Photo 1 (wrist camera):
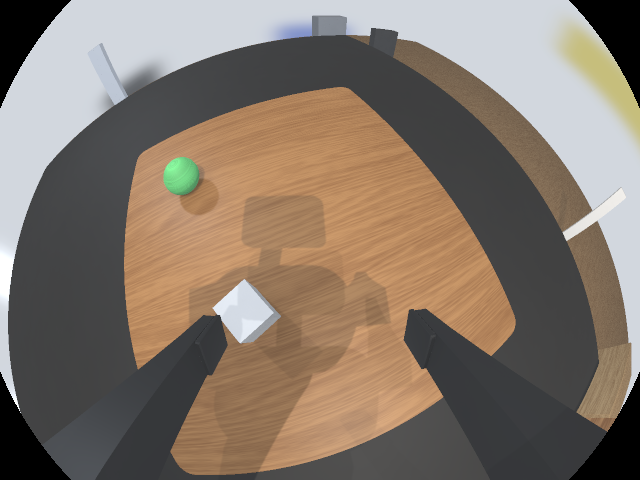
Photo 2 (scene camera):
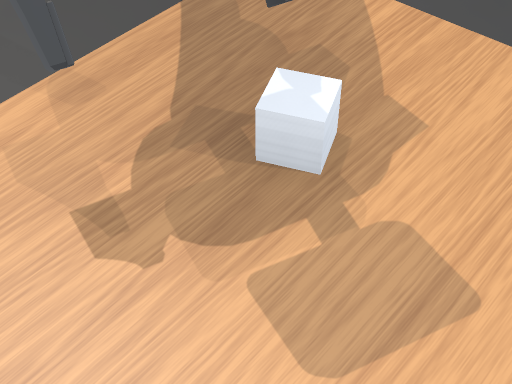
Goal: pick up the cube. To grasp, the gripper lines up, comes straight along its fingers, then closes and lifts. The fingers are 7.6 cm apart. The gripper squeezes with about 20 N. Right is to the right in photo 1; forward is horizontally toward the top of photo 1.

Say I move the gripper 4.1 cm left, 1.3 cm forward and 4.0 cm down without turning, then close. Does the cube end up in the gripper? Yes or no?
Yes
